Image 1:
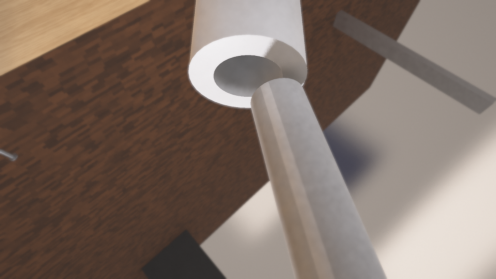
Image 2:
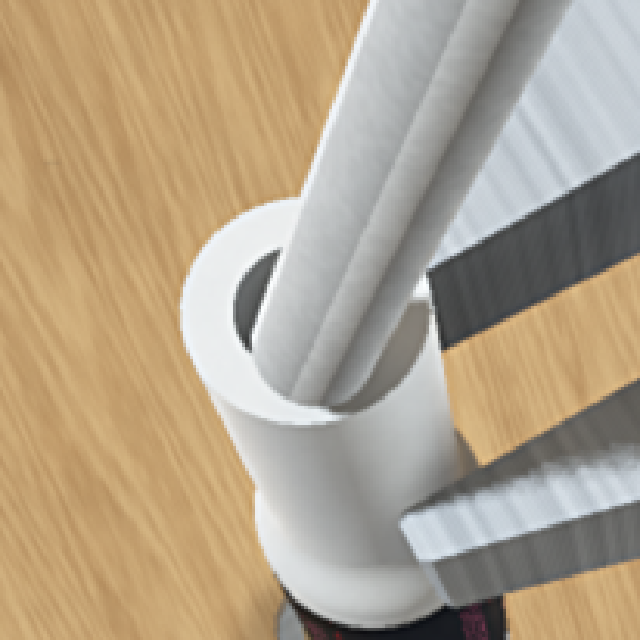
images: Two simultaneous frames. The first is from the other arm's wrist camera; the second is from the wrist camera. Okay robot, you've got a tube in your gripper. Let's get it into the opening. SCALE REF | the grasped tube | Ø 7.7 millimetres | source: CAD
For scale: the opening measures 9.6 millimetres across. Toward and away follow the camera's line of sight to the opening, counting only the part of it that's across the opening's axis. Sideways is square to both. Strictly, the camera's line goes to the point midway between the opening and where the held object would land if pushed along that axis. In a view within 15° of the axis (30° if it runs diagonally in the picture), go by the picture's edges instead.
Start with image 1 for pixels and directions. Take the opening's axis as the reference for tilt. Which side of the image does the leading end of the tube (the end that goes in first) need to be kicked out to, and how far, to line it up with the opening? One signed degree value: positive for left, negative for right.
-11°
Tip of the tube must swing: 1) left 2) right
2
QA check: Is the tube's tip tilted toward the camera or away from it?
The tip is tilted 13° away from the camera.
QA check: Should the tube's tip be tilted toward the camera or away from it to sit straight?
The tip should be tilted 13° toward the camera.
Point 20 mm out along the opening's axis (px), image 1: (247, 228)
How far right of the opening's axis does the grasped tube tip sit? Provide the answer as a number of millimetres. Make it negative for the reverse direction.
4
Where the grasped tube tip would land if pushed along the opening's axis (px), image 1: (276, 83)
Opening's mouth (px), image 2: (306, 308)
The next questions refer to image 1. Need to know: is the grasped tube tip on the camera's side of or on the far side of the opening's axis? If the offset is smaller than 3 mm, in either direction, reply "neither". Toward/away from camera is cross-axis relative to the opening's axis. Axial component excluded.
neither
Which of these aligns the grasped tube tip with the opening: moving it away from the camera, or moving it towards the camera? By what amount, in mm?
Towards, 1 mm
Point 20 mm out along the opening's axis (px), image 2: (253, 149)
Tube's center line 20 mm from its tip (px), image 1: (327, 243)
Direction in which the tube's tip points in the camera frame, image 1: [-0.18, -0.78, 0.60]
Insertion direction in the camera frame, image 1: [0.00, -0.92, 0.40]
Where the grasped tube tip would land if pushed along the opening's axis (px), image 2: (318, 367)
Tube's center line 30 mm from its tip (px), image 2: (412, 128)
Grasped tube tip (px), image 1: (277, 99)
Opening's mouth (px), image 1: (247, 78)
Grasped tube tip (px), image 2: (312, 350)
